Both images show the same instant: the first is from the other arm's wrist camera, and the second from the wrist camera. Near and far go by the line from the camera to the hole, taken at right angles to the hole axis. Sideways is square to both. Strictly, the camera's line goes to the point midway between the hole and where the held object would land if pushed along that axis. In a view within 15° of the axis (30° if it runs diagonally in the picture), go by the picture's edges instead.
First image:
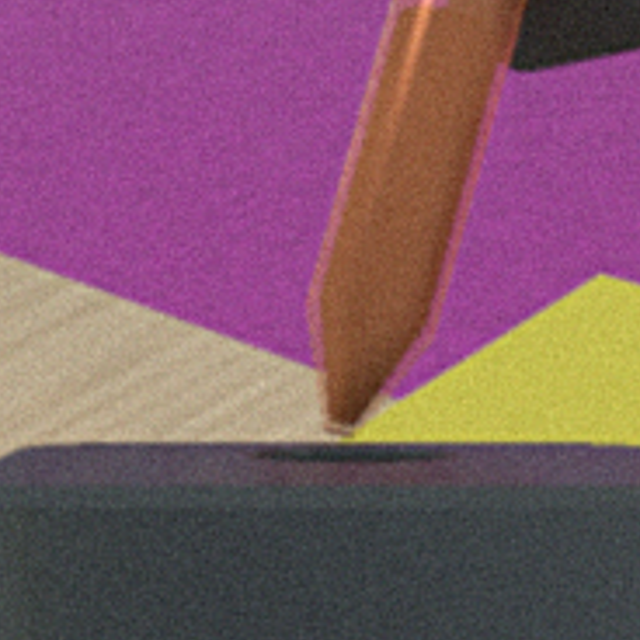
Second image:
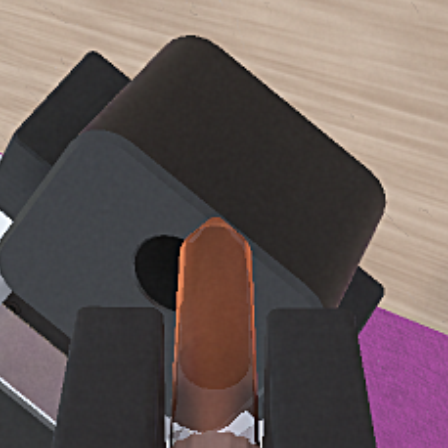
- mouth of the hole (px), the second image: [175, 276]
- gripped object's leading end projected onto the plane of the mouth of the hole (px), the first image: [338, 441]
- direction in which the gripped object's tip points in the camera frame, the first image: [-0.26, 0.95, -0.16]
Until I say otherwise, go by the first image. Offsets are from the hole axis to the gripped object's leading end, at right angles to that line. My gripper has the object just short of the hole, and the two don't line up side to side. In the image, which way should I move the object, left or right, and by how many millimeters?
Right, 0.8 mm
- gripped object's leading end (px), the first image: [338, 433]
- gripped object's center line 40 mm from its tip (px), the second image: [214, 413]
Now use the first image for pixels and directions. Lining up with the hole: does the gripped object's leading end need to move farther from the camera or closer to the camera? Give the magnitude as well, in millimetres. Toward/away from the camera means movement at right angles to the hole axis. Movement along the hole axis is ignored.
closer, 12.5 mm
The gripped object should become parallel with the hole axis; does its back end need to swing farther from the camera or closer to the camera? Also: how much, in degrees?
closer, 15°
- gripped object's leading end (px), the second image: [215, 224]
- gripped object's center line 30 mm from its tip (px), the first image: [447, 40]
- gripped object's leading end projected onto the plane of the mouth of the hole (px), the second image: [217, 222]
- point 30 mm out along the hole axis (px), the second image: [81, 410]
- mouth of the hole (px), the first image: [350, 454]
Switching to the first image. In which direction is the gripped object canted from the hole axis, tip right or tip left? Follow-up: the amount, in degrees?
left, 15°
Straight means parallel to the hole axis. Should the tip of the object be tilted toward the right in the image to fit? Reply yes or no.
yes
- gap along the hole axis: 0.6 mm
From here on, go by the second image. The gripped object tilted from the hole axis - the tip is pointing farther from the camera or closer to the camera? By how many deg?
farther, 13°
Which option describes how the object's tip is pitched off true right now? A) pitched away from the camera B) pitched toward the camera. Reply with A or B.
A
